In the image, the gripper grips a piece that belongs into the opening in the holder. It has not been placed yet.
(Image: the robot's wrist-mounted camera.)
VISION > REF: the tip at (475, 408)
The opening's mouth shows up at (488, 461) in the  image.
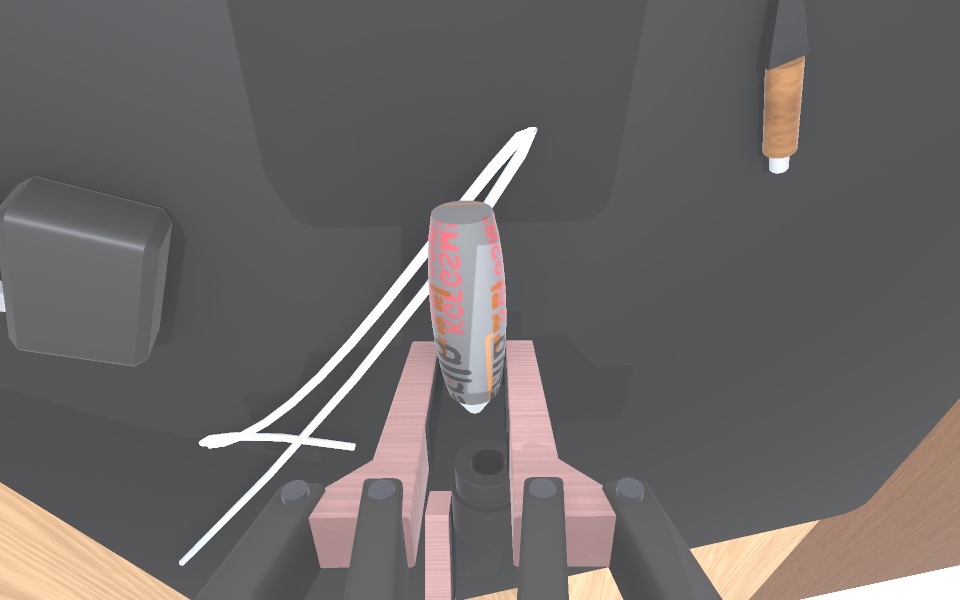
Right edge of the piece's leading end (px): (482, 407)
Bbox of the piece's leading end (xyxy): [467, 403, 482, 413]
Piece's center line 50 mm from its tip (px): (464, 243)
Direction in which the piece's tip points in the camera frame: [0.04, 0.84, 0.54]
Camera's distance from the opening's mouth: 16.5 cm
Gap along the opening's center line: 21.9 mm
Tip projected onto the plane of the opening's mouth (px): (477, 467)
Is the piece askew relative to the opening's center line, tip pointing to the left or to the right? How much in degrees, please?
Right, 1.3°
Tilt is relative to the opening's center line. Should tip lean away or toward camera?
toward
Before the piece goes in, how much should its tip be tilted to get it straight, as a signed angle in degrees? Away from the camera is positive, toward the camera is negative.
-4.6°
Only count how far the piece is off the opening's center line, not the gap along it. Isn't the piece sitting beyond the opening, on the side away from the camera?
No
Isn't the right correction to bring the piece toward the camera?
No
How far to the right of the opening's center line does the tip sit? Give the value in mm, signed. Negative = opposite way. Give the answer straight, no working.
-3.3
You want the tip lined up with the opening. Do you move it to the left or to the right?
Right
